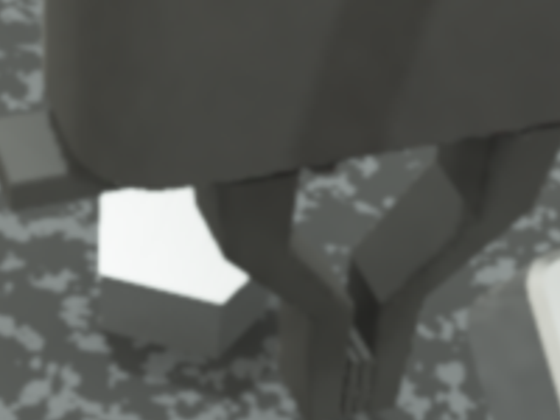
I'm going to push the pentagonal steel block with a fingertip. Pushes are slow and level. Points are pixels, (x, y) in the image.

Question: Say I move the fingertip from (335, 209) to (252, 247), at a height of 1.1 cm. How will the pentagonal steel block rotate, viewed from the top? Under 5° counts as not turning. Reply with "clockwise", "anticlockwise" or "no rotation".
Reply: clockwise
